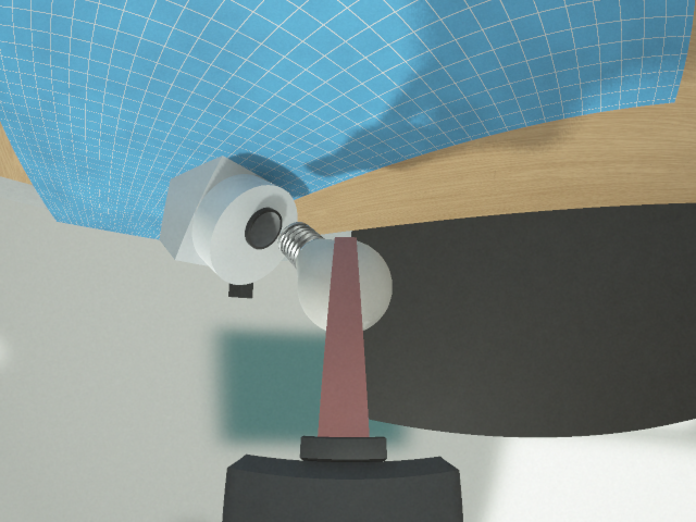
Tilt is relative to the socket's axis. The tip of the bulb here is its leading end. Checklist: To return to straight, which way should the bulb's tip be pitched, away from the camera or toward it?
The tip should be pitched 11.9° toward the camera.
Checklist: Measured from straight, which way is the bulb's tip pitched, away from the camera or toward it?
The tip is pitched 11.9° away from the camera.
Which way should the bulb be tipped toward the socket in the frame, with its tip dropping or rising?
dropping
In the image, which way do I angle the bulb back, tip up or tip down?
Tip down
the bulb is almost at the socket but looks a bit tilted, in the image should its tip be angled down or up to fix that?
its tip should be angled down.
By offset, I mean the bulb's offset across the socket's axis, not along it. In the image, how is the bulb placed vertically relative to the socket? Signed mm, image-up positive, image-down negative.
+6 mm
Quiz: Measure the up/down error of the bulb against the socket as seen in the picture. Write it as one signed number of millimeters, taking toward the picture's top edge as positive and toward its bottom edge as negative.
+6 mm
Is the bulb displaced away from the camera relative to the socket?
Yes
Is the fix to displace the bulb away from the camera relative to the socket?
No
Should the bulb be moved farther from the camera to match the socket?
No
